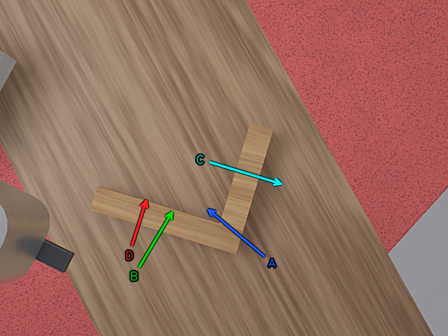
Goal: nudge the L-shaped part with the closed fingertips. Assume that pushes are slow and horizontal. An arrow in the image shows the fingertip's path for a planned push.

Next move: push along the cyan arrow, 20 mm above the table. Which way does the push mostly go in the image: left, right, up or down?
right

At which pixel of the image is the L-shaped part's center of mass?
(200, 202)

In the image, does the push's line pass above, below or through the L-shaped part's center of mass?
Above it

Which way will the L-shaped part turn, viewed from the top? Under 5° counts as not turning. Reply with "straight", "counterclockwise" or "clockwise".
clockwise
